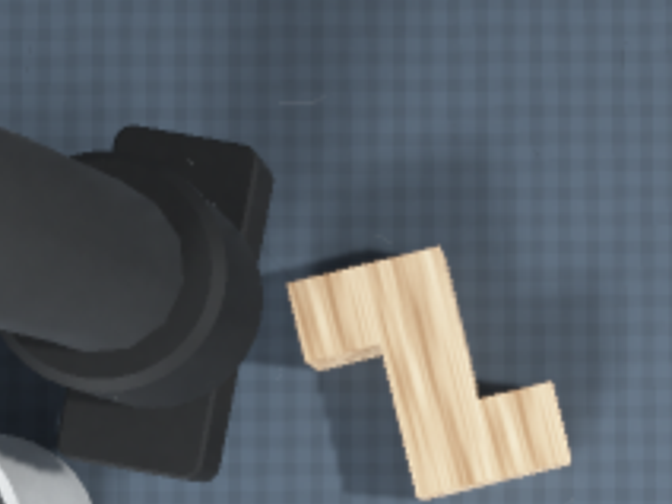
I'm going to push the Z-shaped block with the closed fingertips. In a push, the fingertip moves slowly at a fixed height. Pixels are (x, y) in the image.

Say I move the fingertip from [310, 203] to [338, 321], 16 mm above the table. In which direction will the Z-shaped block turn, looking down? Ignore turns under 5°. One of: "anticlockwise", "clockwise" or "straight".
anticlockwise
